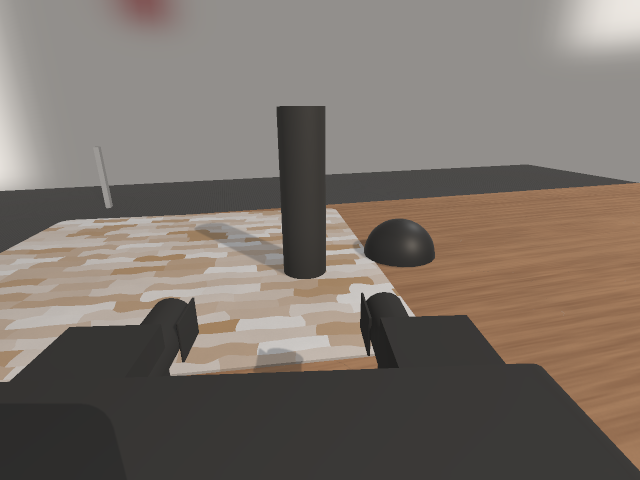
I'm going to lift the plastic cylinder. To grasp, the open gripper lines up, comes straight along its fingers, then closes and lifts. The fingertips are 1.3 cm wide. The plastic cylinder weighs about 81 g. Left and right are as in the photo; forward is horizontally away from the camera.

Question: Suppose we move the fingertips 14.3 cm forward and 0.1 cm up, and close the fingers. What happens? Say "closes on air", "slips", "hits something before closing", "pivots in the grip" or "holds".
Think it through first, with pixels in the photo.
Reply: Open fingertips: (262, 207) and (339, 205)
Their height above the table: 4.8 cm
Way in: clear.
The fingers overlap it by 1.9 cm from their tips.
Width at the pads: 3.1 cm
Once gripped, the pads press on it head-on.
Weight: about 81 g
Center of mass: (303, 194)
The pads can hold that.
Answer: holds

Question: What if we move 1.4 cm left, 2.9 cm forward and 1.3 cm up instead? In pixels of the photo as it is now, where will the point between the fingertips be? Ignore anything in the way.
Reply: (250, 246)

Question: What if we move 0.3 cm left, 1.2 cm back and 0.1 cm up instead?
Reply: (265, 330)

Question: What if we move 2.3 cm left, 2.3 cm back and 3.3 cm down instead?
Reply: (199, 446)

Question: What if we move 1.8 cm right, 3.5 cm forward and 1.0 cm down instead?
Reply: (330, 289)
